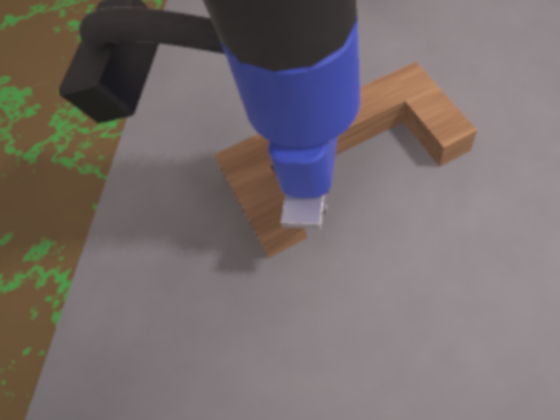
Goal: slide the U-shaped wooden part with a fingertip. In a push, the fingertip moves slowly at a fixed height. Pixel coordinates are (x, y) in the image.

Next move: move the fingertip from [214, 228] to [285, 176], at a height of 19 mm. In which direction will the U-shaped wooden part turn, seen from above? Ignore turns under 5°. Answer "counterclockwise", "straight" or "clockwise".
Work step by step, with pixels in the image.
In the image, it goes mostly right.
The center of mass is at [341, 142]. Projected to the push's height, it's at [340, 137].
The push's line passes through the center of mass.
Pushing right, through the center of mass, slides it with almost no turn.
Answer: straight
